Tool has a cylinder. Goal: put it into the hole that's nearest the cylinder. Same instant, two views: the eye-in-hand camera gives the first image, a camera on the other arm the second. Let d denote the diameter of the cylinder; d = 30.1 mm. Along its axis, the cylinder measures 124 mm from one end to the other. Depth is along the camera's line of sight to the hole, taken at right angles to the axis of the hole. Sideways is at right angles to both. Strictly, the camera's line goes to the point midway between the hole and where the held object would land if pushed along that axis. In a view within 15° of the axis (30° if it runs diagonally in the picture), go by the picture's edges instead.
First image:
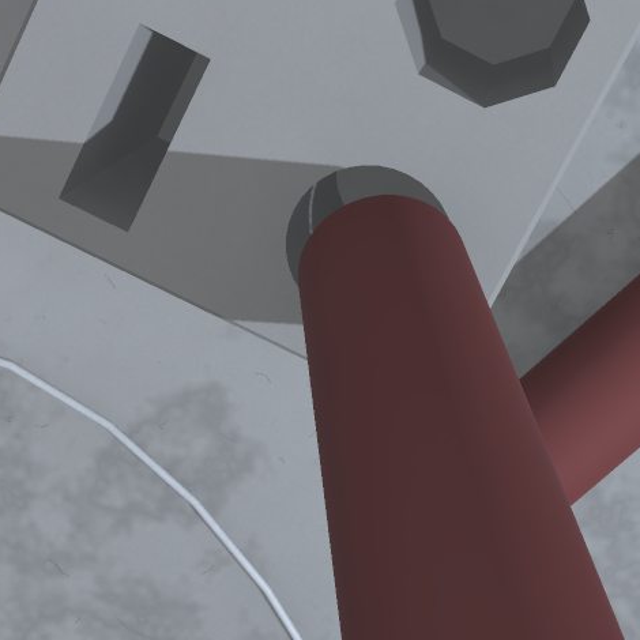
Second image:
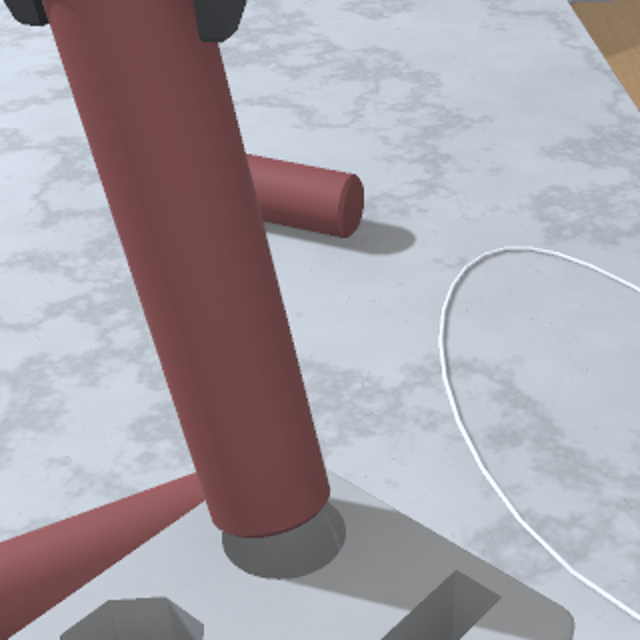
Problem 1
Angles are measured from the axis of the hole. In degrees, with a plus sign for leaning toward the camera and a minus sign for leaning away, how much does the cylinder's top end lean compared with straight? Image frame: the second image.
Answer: -15.3°
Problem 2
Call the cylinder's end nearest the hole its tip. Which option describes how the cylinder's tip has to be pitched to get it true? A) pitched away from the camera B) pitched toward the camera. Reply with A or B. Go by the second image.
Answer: A
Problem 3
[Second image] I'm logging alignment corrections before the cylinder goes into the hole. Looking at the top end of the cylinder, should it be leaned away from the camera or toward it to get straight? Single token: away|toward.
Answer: toward
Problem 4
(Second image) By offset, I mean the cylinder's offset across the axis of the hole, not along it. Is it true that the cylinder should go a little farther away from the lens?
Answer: No
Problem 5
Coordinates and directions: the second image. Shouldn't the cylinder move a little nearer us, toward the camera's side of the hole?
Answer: Yes
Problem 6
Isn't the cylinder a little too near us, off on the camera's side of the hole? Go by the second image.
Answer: No
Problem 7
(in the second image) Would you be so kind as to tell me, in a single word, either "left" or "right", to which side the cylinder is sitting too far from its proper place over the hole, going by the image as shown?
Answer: left
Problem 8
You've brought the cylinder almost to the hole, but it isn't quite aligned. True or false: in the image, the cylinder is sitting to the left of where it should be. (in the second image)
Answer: True
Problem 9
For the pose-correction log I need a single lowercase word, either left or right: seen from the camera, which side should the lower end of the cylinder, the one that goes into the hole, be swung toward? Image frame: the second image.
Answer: left
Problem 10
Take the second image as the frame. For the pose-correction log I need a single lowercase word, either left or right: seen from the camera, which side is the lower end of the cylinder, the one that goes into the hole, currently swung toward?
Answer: right
